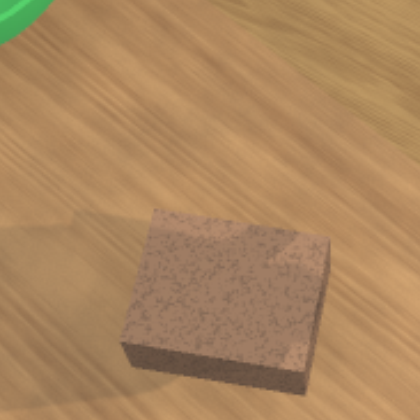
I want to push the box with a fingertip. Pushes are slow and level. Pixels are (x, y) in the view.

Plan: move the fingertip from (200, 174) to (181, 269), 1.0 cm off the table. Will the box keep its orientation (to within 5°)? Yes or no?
No
